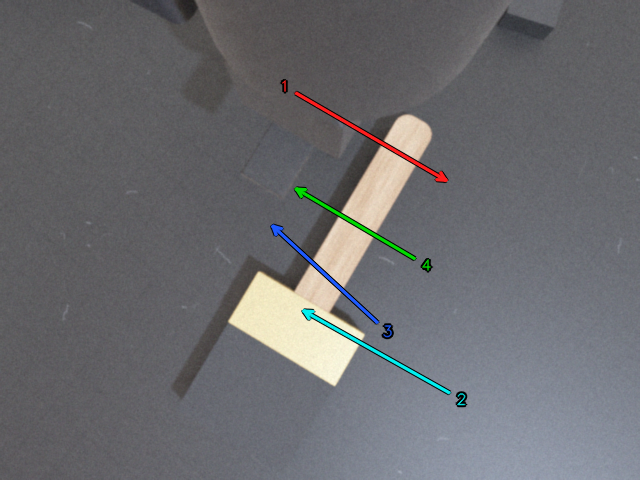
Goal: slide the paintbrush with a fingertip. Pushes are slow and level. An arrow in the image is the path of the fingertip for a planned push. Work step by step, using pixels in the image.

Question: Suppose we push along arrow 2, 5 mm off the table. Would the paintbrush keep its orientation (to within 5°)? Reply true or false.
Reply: Center of mass: (305, 312)
Path: (449, 392) to (304, 311)
The line of the push goes through the center of mass.
That leaves almost no lever to turn it.
Answer: true
